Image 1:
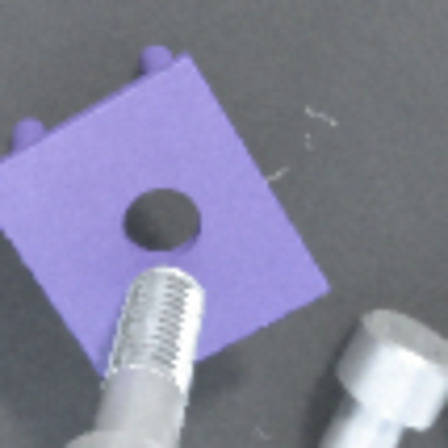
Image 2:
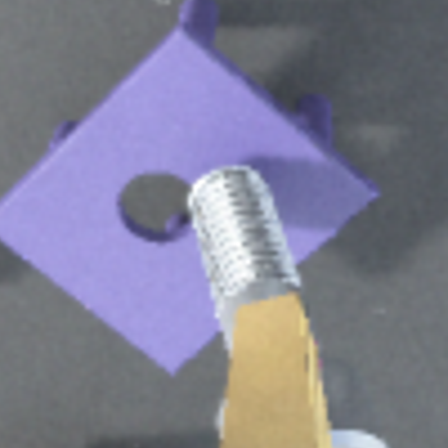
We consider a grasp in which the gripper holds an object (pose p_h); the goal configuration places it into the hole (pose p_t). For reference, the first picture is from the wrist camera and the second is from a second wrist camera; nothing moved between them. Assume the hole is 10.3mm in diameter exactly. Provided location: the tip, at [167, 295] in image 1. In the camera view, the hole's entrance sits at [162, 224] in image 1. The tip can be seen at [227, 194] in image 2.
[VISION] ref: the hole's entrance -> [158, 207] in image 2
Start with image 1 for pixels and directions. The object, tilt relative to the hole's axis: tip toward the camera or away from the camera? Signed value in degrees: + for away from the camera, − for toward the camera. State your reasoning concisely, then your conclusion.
Tip at [167, 295]
20 mm back along its center line: [141, 406]
If it were straight, that would be at [185, 379]
The difference has a component of 22.2 px away from the camera
At about 7.67 px/mm, that's 22.2 / 7.67 = 2.9 mm
Its rear end leans asin(2.9 / 20) = 8° that way, so its tip points toward the camera
Answer: -8
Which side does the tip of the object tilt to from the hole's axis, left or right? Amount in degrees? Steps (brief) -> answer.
Tip at [167, 295]
20 mm back along its center line: [141, 406]
If it were straight, that would be at [185, 379]
The difference has a component of 49.0 px left
At about 8.7 px/mm, that's 49.0 / 8.7 = 5.6 mm
Its rear end leans asin(5.6 / 20) = 16° that way, so its tip points right
Answer: Right, 16 deg
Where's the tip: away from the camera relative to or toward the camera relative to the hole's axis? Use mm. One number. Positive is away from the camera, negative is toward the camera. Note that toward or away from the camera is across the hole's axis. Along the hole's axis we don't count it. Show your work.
Image 1: tip at [167, 295], hole at [162, 224]
Image 2: tip at [227, 194], hole at [158, 207]
Let g be the gap along the axis, d the offset away from image 1's camera, and s the offset to the right in image 1
s ≈ -1.4 mm
In image 1 it looks 8.9 mm out along the axis: 0.43 g + 0.9 d + 0.01 s = 8.9
In image 2 it looks -3.1 mm out along the axis: 0.55 g - 0.53 d - 0.64 s = -3.1
Solving: g = 1.6 mm, d = 9.2 mm
Answer: +9.2
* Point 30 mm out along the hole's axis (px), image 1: [191, 346]
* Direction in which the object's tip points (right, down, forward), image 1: [0.24, -0.45, 0.86]
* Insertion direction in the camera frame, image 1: [0.00, -0.27, 0.96]
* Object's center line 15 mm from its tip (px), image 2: [255, 285]
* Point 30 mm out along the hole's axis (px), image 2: [127, 371]
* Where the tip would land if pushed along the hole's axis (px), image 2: [228, 187]
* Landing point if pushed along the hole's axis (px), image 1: [165, 289]
